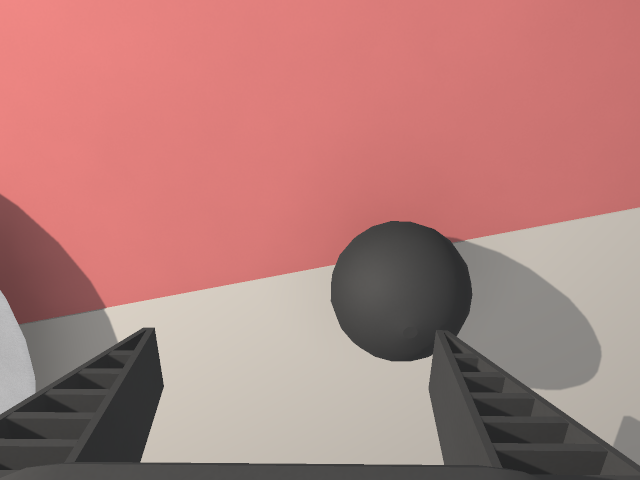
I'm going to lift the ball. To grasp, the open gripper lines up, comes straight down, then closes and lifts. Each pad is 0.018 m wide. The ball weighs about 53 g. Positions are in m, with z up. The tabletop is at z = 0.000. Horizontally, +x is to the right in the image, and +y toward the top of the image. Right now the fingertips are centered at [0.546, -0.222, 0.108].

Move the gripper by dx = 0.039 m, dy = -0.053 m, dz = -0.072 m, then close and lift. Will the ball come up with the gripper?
No.
